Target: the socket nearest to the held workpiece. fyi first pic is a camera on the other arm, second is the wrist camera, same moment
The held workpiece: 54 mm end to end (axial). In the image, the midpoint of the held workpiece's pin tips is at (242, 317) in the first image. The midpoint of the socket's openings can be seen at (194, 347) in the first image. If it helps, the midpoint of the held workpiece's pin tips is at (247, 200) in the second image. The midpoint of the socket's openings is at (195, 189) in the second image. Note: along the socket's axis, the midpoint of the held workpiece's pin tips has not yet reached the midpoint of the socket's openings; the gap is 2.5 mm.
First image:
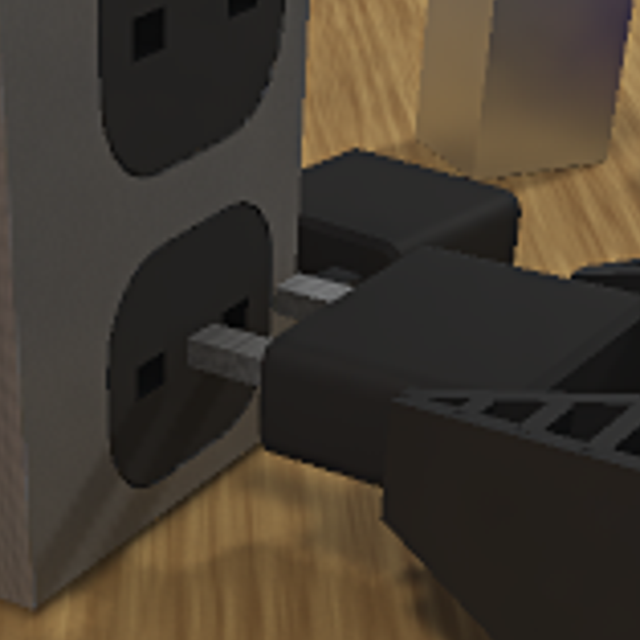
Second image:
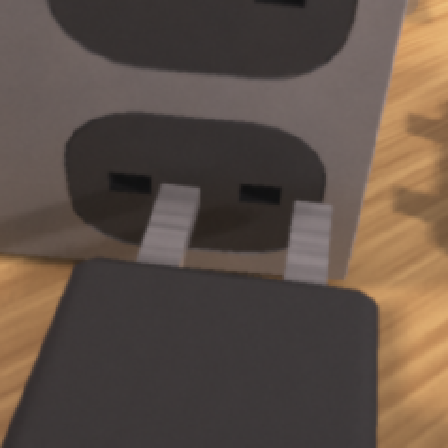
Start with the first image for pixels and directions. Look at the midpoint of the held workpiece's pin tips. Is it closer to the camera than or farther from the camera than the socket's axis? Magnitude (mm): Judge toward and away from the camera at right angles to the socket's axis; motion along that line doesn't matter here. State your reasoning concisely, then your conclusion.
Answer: The first image: tip at (242, 317), socket at (194, 347)
The second image: tip at (247, 200), socket at (195, 189)
Let g be the gap along the axis, d the offset away from the first image's camera, and s the offset downward in the first image
s ≈ -5.6 mm
In the first image it looks 5.8 mm out along the axis: 0.86 g + 0.5 d + 0.01 s = 5.8
In the second image it looks 8.7 mm across the axis (right is positive): 0.94 d - 0.34 s = 8.7
Solving: g = 2.6 mm, d = 7.2 mm
=> Farther, 7.2 mm

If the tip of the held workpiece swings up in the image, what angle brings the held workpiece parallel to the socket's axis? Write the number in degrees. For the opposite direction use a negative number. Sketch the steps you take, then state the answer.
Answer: Tip at (242, 317)
30 mm back along its center line: (419, 365)
If it were straight, that would be at (424, 362)
The difference has a component of 4.8 px down in the image
At about 7.73 px/mm, that's 4.8 / 7.73 = 0.6 mm
Its rear end leans asin(0.6 / 30) = 1° that way, so its tip points up in the image
=> -1

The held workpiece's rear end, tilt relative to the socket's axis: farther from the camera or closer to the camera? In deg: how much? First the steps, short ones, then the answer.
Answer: Tip at (242, 317)
30 mm back along its center line: (419, 365)
If it were straight, that would be at (424, 362)
The difference has a component of 3.5 px closer to the camera
At about 2.82 px/mm, that's 3.5 / 2.82 = 1.2 mm
Its rear end leans asin(1.2 / 30) = 2° that way, so its tip points farther from the camera
=> Closer, 2 deg
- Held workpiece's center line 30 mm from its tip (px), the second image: (207, 397)
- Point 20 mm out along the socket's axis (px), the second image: (170, 305)
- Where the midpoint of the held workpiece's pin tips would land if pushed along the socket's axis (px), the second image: (249, 187)
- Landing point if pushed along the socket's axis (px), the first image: (227, 314)

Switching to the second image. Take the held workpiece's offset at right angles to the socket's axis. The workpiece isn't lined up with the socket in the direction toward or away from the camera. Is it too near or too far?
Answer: Too near
